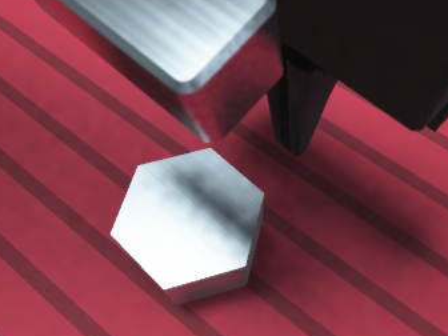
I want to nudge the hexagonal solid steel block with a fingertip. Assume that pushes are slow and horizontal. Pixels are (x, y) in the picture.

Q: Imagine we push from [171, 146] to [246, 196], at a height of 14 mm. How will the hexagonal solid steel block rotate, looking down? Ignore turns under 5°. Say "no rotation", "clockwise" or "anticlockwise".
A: clockwise
